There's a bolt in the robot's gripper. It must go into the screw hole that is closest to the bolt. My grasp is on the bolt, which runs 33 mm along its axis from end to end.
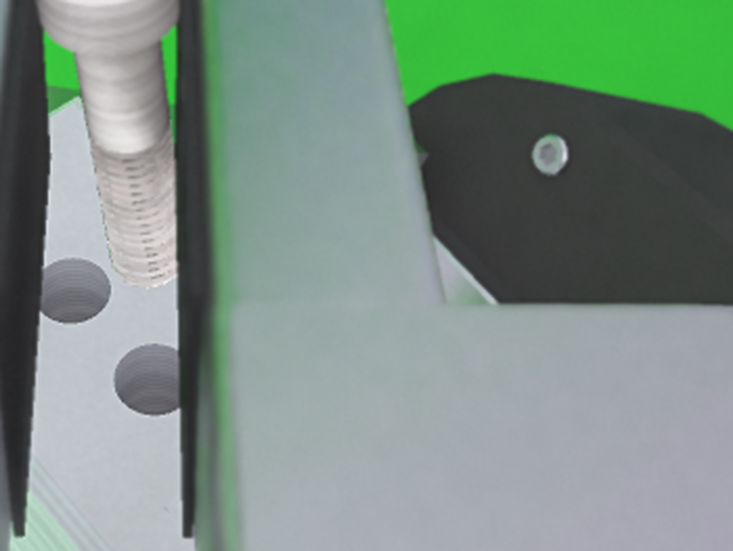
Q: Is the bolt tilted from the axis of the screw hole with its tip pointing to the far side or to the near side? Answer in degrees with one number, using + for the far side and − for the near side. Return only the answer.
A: 0

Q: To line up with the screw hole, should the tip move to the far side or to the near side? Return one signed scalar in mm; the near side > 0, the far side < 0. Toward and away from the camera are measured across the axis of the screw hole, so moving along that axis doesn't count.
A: 2.6

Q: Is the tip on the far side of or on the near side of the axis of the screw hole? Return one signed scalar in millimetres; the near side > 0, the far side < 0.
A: -2.6

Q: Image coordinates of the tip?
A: [148, 257]

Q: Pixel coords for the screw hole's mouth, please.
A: [154, 379]

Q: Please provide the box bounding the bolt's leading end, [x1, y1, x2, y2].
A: [111, 227, 185, 288]

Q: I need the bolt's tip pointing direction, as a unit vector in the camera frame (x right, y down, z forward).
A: [0.10, 0.64, 0.77]

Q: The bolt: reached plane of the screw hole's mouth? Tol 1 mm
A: no

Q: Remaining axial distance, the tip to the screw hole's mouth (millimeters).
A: 13.9 mm

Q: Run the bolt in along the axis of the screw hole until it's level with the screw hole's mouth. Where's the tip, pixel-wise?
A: [150, 352]

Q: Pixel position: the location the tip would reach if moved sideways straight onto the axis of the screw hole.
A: [152, 285]

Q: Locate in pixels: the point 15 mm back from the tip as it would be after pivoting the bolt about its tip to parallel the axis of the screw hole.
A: [145, 133]
